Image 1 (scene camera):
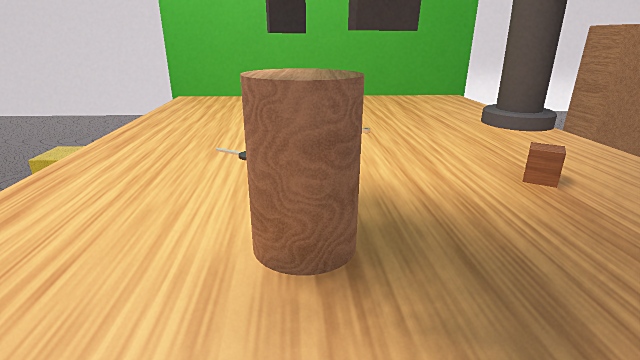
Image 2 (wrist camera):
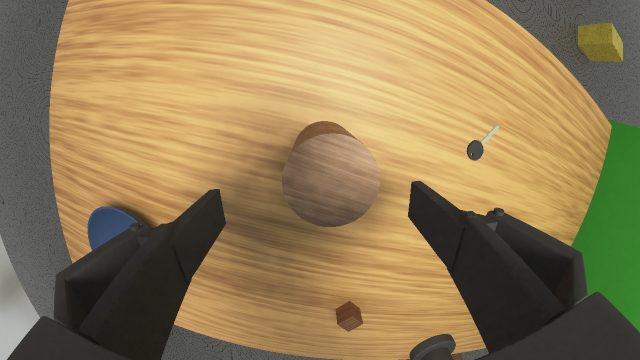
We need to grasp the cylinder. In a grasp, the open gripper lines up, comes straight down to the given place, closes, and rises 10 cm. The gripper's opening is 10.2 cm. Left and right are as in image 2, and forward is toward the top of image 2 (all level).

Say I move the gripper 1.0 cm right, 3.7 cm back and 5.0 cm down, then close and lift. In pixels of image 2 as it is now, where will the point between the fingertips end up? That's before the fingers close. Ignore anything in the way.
(328, 221)

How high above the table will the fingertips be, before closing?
6.1 cm

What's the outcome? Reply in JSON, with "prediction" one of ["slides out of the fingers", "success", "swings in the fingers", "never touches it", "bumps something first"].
{"prediction": "never touches it"}
